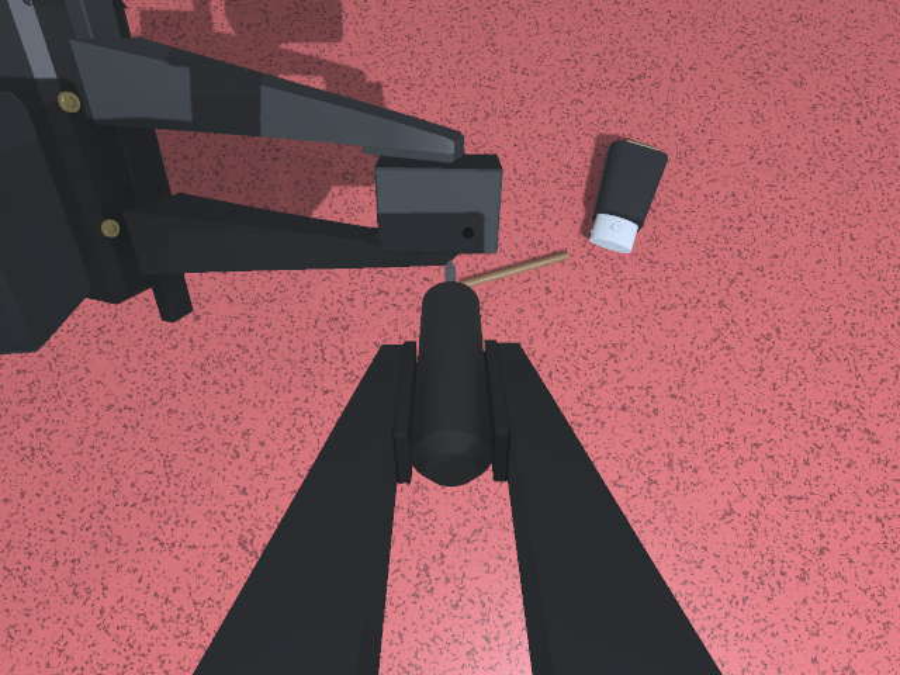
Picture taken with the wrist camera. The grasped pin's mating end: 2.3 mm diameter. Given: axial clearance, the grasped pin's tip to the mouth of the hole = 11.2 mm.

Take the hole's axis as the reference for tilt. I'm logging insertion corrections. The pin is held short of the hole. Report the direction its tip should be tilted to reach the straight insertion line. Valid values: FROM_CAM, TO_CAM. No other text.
FROM_CAM
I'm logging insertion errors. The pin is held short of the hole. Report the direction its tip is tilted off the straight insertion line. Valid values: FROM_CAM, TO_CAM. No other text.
TO_CAM
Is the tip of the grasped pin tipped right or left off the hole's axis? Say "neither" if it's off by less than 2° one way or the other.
neither
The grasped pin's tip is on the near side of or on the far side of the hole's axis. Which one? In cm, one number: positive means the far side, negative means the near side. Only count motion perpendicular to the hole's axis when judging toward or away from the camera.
+0.19
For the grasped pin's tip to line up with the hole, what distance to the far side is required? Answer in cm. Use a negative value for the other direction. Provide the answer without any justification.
-0.19
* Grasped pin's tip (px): x=450, y=260
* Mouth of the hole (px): x=468, y=232
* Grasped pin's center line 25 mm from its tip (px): x=450, y=331
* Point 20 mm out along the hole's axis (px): x=471, y=267
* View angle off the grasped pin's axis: 30°
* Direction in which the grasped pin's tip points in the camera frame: [-0.01, -0.62, 0.79]
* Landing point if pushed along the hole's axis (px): x=450, y=241
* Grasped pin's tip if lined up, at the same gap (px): x=469, y=251
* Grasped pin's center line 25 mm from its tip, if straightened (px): x=451, y=316
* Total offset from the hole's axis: 0.47 cm
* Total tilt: 7°
